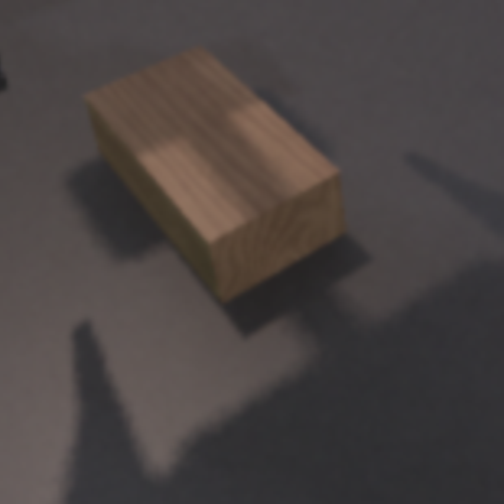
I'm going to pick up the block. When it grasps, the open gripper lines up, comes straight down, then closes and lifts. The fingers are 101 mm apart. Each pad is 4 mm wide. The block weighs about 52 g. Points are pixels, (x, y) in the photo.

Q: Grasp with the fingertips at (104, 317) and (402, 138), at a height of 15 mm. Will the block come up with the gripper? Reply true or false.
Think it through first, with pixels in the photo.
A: Way in: clear.
The fingers overlap it by 9 mm from their tips.
Width at the pads: 41 mm
Once gripped, the pads press on it head-on.
Weight: about 52 g
Center of mass: (209, 160), 38 mm horizontally from the middle of where it's gripped
The pads can hold that.
Answer: true
